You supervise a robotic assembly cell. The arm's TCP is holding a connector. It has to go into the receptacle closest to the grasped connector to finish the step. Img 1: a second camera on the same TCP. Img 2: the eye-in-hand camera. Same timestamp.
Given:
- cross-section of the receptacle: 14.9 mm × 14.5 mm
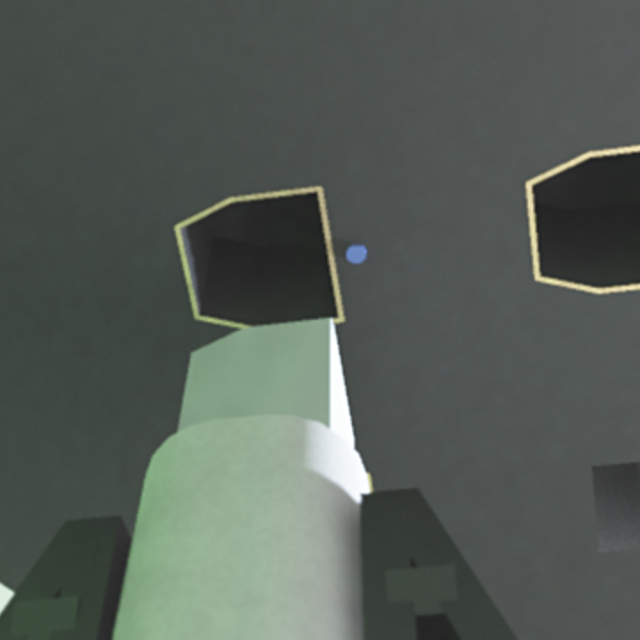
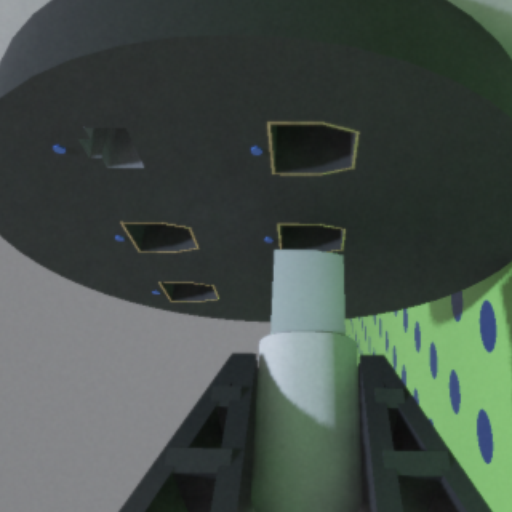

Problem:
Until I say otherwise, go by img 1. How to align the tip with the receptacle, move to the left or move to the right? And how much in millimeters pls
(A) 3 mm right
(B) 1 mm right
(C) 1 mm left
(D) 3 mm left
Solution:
D
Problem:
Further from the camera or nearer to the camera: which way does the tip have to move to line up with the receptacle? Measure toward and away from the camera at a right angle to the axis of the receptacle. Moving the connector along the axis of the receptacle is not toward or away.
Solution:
Nearer
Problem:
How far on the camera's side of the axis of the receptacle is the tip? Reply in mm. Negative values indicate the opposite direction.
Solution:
-8
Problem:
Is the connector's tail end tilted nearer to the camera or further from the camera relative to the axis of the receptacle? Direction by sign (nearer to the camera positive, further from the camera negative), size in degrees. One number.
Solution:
-1
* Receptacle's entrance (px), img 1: (258, 264)
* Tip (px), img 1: (271, 385)
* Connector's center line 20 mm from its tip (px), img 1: (260, 529)
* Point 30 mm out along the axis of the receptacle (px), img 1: (236, 447)
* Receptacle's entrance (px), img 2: (311, 239)
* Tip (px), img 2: (309, 264)
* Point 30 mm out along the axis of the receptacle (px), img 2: (310, 368)
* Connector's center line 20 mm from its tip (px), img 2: (308, 358)
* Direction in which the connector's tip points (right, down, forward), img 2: [0.01, -0.85, 0.52]
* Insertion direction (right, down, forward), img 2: [0.01, -0.87, 0.50]
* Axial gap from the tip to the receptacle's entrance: 10 mm
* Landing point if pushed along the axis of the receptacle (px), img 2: (309, 223)
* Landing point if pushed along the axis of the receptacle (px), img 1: (276, 330)
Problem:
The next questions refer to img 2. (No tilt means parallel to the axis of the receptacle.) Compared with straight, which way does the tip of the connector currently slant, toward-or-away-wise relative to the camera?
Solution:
Away from the camera
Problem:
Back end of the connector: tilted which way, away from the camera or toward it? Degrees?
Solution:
Toward the camera, 2°
